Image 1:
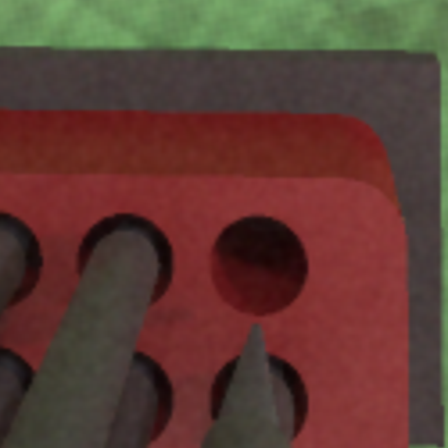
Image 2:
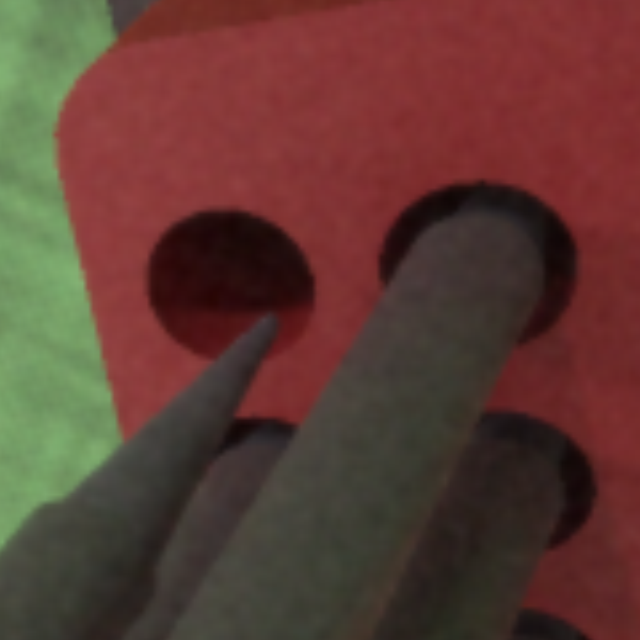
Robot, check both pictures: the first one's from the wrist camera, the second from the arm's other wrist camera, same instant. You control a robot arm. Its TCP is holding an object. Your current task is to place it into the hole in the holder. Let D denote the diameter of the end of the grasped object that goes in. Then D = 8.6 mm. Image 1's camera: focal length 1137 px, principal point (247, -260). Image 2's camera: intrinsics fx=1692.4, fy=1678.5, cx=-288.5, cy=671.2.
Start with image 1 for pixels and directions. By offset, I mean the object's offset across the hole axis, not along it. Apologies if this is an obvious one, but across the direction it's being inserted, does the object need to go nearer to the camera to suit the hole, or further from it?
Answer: nearer
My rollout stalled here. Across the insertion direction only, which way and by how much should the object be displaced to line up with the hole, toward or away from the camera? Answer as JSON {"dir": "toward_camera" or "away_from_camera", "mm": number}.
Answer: {"dir": "toward_camera", "mm": 6.1}
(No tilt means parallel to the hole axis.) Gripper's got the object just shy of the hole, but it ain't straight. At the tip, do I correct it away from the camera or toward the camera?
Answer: Toward
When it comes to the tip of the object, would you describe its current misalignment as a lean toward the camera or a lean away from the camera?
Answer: Away
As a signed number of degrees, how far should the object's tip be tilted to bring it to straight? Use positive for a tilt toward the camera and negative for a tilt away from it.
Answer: +2°
